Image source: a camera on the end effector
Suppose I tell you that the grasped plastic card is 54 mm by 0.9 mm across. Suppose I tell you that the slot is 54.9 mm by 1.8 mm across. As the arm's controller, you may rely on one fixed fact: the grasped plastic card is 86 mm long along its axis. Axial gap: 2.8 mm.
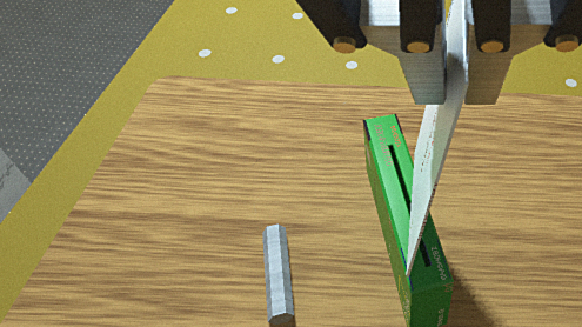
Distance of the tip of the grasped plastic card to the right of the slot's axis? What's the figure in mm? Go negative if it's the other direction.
+1.7
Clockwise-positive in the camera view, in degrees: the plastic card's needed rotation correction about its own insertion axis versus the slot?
-18.8°
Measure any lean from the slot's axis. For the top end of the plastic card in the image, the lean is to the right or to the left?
right
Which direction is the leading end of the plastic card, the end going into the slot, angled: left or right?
left
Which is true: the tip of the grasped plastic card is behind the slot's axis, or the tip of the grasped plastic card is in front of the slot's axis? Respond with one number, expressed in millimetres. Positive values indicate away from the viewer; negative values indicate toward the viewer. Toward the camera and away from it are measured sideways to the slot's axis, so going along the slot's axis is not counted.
-5.4
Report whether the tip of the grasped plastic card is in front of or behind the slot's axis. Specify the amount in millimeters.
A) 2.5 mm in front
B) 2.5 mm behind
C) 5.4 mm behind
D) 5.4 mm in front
D
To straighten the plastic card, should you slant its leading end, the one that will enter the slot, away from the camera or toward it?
away
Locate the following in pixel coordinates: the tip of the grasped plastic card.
(412, 207)
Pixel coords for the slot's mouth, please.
(407, 199)
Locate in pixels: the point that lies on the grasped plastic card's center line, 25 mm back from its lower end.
(423, 164)
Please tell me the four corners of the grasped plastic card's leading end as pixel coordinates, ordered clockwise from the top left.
(414, 154), (416, 154), (409, 273), (406, 273)
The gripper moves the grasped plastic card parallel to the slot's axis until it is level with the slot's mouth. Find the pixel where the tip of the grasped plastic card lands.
(411, 211)
